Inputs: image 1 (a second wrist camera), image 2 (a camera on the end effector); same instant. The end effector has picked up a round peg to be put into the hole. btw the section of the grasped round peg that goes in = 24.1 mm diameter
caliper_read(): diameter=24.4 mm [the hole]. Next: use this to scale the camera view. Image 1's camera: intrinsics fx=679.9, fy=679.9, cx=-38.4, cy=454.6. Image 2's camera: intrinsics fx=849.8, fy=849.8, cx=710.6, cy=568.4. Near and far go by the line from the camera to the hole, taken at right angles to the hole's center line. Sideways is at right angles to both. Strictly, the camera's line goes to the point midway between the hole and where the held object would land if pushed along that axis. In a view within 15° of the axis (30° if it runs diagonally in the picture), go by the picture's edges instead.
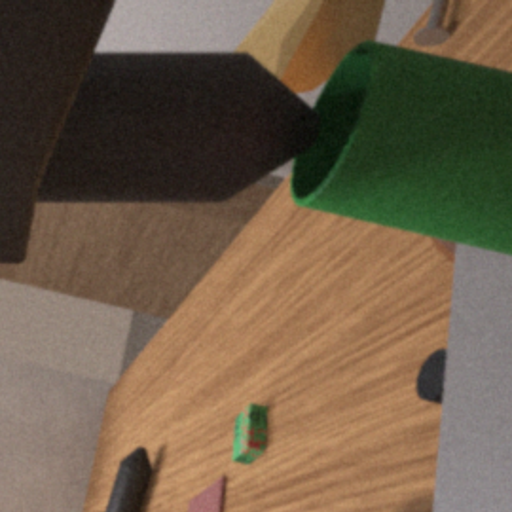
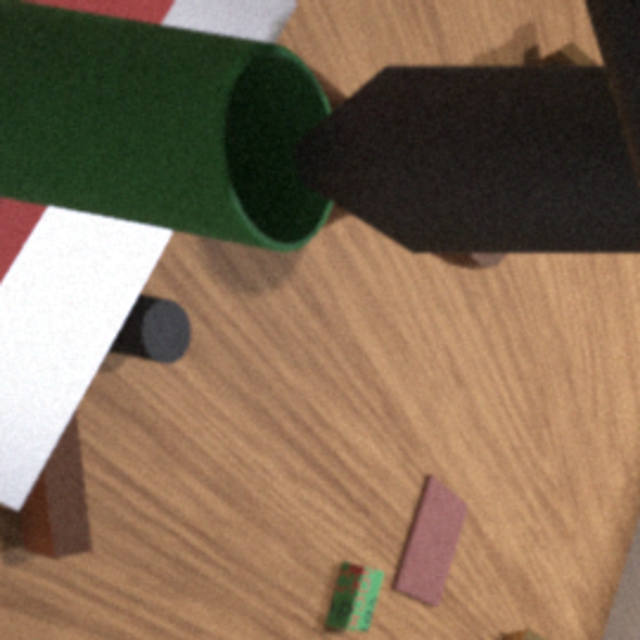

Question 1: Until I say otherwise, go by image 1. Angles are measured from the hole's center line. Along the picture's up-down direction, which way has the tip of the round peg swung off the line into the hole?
Upward

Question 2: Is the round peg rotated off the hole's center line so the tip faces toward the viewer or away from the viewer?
Away

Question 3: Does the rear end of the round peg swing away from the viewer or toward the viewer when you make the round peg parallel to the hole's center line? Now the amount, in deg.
Away, 8.5°

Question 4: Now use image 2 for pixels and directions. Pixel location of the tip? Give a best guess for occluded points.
(303, 163)

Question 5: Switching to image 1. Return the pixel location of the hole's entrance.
(327, 126)

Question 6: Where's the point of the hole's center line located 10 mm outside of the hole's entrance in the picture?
(272, 114)

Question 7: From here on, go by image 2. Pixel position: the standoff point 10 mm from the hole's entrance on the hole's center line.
(350, 165)

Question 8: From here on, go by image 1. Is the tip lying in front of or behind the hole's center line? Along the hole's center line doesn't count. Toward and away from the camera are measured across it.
Behind

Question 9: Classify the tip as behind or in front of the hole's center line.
Behind

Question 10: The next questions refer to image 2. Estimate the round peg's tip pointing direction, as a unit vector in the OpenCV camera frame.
[-1.00, 0.00, 0.00]

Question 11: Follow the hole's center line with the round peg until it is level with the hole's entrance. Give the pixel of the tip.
(290, 161)

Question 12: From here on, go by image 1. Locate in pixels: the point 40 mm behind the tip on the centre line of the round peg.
(87, 130)

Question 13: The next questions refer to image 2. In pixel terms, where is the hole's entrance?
(284, 153)

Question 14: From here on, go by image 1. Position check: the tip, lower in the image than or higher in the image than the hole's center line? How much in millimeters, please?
Lower, 1.1 mm

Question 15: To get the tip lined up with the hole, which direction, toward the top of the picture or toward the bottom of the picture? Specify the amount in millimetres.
Up, 1.1 mm

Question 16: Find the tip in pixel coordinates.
(311, 130)

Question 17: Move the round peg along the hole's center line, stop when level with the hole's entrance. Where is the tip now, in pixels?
(323, 133)

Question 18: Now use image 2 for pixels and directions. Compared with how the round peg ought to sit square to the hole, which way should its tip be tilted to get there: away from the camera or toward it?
Away from the camera

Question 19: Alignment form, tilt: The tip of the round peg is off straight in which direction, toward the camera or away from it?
The tip is off straight by 10.1° toward the camera.
